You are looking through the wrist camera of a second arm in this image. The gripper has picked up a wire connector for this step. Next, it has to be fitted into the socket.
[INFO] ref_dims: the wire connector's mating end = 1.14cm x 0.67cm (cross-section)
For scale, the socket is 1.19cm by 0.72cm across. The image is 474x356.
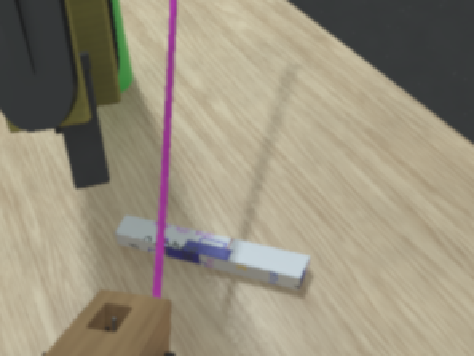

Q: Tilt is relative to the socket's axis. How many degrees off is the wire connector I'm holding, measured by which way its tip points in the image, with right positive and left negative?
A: 8.4°
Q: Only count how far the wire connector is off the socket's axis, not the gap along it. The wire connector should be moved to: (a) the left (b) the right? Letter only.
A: b
